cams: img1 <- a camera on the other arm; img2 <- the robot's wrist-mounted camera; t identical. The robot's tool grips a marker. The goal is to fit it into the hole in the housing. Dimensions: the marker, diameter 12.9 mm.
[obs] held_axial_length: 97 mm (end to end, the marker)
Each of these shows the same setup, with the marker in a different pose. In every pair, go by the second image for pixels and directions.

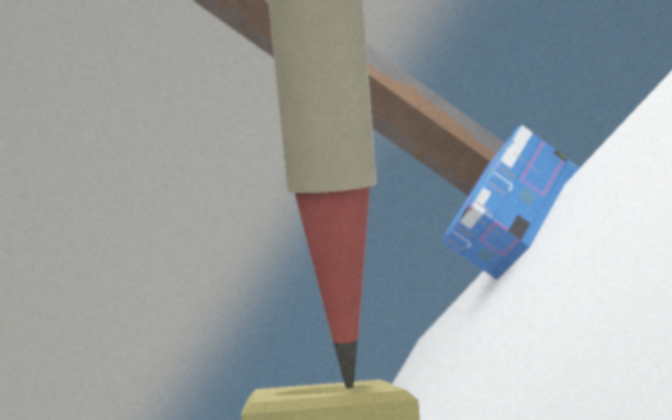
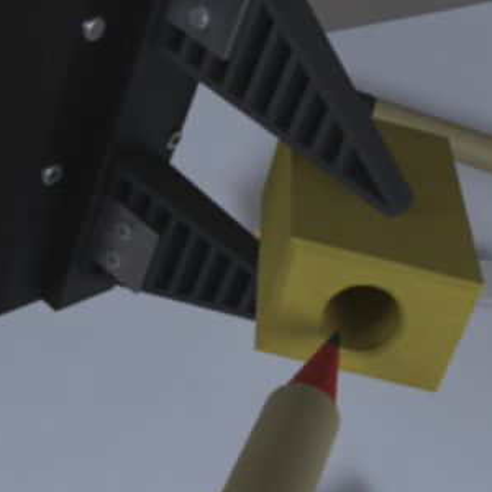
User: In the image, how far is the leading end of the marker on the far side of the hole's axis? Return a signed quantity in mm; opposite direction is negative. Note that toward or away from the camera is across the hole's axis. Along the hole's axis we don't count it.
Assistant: +2.2
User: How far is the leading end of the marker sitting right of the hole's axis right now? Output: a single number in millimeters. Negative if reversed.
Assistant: -4.6
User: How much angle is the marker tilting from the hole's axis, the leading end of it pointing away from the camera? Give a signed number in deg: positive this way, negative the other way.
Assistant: +6.7

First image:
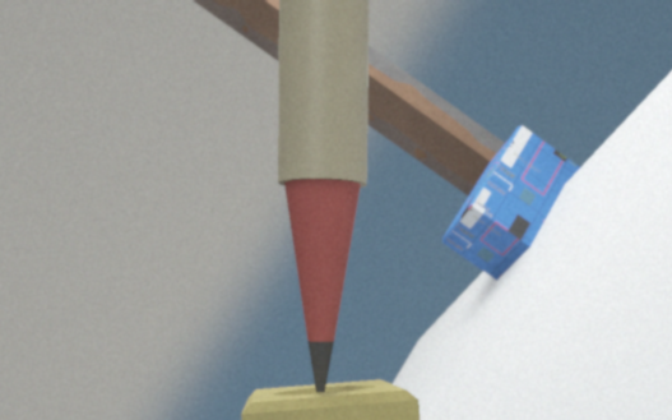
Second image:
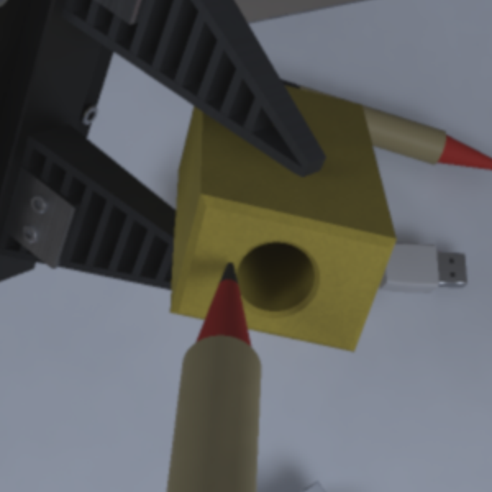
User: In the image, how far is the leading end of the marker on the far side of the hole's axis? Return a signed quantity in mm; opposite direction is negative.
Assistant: -3.7
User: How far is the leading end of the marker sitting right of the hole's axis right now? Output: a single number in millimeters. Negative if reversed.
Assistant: -8.1
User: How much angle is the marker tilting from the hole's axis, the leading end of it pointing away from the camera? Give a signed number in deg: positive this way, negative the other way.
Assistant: -4.1

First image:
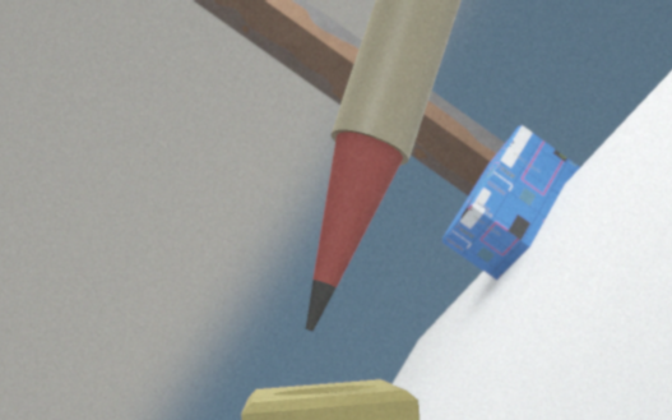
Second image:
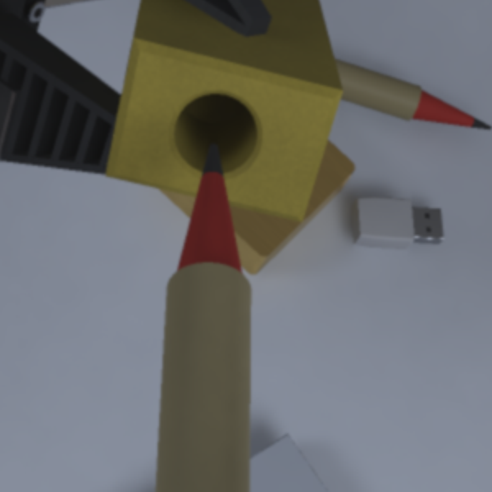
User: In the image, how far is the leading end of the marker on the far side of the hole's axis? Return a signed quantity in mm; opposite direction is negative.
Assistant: -1.8
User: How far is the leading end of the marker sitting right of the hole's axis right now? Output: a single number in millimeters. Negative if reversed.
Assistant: -0.3
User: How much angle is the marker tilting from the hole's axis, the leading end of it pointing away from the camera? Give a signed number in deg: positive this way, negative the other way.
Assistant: -23.3

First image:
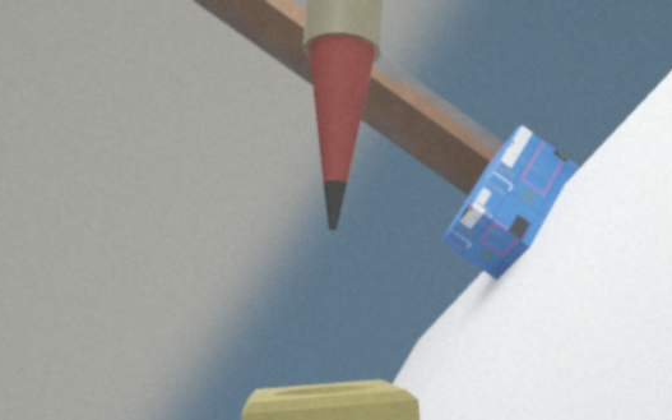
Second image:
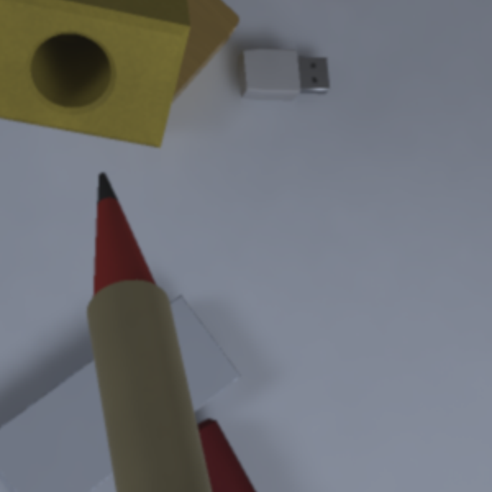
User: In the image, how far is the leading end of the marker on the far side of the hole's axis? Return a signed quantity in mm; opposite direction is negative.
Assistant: +4.6
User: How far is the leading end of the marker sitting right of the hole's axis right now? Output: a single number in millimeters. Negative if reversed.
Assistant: +5.6
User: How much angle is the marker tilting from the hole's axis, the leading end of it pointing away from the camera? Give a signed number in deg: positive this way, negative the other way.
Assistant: -9.2
